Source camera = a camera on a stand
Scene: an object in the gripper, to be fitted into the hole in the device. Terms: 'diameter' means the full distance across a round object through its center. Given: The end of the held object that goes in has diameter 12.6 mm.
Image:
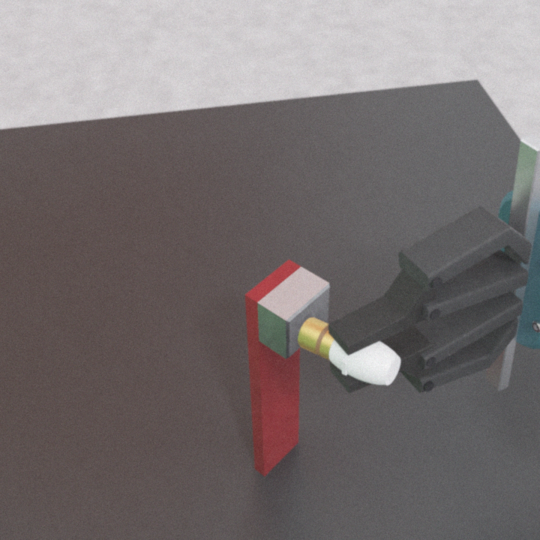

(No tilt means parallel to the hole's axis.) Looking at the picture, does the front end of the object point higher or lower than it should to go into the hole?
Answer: lower
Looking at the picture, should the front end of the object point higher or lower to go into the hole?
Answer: higher
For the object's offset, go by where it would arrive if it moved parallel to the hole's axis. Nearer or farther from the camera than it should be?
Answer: nearer
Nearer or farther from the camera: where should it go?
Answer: farther
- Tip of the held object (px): x=306, y=331
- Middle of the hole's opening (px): x=306, y=325
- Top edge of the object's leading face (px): x=313, y=318
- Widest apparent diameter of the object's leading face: 31 px
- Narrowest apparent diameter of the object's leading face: 13 px
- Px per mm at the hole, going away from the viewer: 0.9
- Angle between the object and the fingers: 64.2°
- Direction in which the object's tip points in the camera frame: [-0.80, -0.33, 0.49]
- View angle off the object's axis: 64.7°
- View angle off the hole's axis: 65.3°
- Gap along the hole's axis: 28.5 mm
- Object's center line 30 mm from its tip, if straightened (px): x=368, y=371
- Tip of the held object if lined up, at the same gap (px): x=354, y=355
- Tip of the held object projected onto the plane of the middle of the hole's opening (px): x=252, y=297
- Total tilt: 7.2°
